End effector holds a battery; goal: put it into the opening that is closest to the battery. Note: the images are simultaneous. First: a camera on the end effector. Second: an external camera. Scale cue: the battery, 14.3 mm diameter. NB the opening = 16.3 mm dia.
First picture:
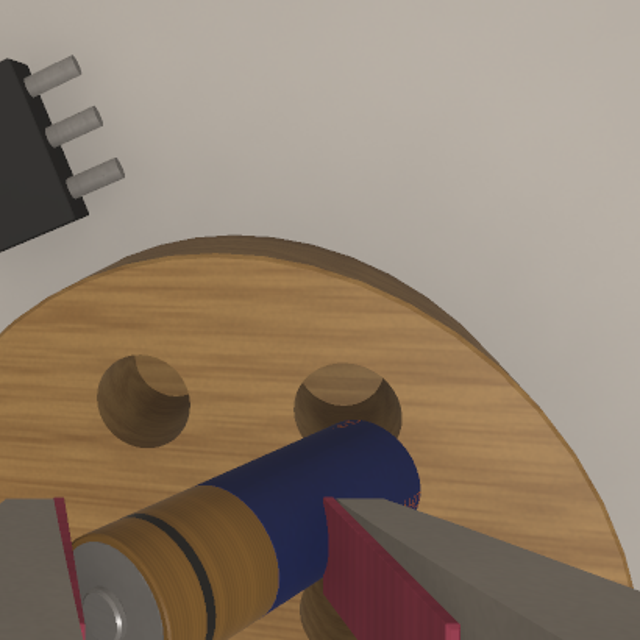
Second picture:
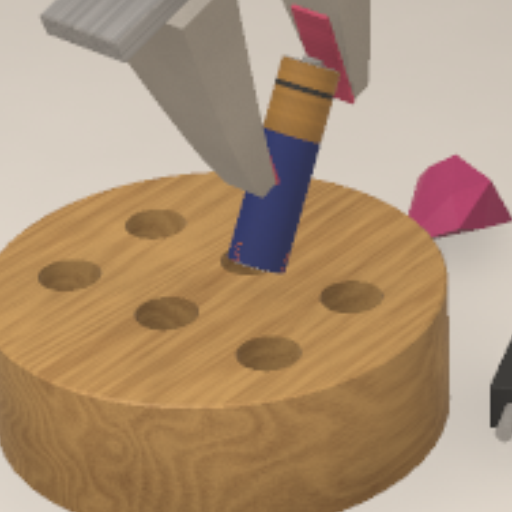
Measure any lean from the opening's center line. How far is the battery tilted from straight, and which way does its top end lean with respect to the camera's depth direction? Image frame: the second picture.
24 degrees, top end away from the camera

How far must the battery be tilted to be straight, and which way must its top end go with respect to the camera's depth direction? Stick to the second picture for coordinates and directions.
24 degrees, top end toward the camera

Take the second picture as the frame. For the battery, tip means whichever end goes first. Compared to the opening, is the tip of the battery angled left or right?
Left.

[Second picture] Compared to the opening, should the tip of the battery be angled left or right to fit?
Right.

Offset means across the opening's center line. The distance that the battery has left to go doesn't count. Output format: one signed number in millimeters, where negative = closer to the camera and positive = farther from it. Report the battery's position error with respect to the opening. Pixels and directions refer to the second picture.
-1

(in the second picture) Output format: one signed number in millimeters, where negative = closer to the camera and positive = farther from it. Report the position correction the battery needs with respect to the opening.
1

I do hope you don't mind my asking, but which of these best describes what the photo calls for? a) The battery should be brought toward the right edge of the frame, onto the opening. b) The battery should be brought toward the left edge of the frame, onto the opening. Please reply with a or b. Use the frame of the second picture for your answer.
a
